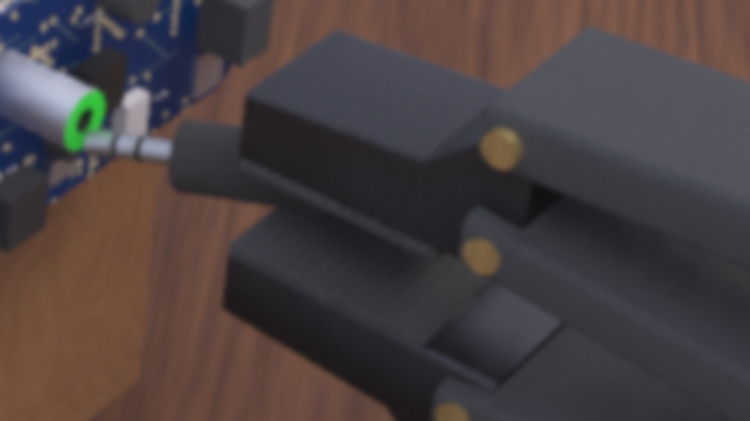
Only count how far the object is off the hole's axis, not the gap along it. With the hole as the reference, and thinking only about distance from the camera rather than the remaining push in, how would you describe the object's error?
Further from the camera than the target
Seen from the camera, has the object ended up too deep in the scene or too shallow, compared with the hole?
Too deep
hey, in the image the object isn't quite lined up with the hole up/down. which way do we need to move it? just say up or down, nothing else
up
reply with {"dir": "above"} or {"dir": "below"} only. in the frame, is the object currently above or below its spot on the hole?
{"dir": "below"}
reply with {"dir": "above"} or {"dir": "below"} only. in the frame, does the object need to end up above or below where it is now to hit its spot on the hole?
{"dir": "above"}
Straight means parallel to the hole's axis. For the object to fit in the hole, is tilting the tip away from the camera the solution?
Yes
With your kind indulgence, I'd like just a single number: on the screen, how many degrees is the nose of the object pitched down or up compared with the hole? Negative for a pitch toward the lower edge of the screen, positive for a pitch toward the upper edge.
-16.5°
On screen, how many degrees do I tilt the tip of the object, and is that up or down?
16.5°, up
